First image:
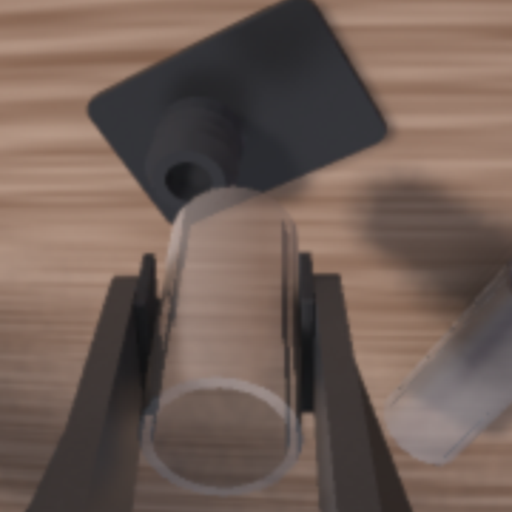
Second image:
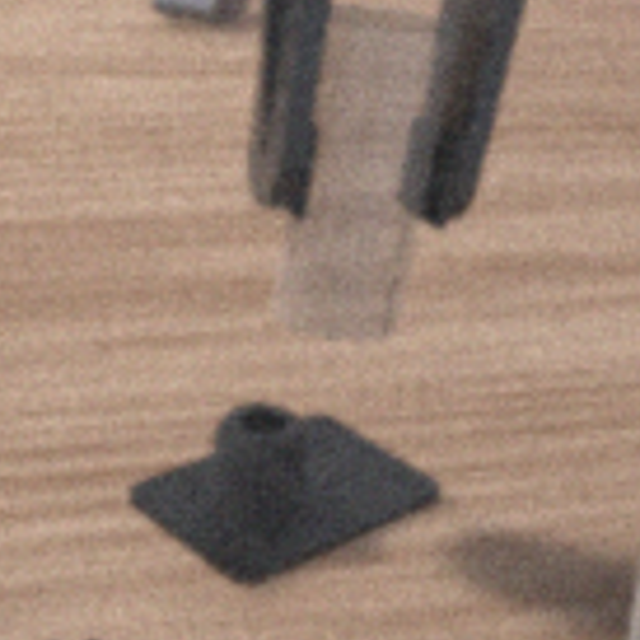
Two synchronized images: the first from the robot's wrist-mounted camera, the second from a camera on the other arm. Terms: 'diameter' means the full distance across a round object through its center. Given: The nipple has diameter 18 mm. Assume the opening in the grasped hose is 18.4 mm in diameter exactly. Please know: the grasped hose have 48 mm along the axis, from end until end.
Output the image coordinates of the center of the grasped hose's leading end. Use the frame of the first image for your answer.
[234, 241]

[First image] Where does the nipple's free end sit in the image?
[188, 182]

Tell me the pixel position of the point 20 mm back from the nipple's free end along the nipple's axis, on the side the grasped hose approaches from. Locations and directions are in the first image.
[171, 247]

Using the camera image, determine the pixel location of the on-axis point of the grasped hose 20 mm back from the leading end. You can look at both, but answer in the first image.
[229, 311]

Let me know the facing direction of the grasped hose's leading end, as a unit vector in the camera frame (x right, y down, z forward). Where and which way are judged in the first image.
[0.00, -0.53, 0.85]

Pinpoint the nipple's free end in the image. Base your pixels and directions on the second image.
[263, 421]

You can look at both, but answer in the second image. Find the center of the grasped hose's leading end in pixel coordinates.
[333, 318]

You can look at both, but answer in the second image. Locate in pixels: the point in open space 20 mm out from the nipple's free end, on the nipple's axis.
[274, 319]

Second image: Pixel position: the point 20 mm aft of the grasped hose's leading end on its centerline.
[354, 203]

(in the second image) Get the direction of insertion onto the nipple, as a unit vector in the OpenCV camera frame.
[-0.04, 0.79, 0.62]

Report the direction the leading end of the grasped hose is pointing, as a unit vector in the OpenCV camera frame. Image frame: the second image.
[-0.10, 0.84, 0.53]

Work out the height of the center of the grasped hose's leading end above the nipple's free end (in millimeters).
19.1

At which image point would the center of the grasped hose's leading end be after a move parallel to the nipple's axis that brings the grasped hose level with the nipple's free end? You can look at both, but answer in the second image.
[320, 415]

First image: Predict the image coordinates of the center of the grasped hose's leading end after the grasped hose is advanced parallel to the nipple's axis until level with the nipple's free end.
[246, 178]

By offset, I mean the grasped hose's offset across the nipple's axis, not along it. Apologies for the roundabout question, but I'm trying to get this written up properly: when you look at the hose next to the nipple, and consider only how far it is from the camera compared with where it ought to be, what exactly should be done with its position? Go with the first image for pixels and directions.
Move it farther from the camera

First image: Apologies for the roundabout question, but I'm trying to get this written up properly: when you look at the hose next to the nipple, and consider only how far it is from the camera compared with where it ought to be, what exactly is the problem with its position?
It's too close to the camera

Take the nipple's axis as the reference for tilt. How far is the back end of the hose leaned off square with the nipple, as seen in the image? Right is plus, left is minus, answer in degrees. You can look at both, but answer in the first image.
3°

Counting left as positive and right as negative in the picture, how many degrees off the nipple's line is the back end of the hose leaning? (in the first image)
-3°

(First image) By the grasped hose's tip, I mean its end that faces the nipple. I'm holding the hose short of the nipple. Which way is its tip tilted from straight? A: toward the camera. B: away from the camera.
B
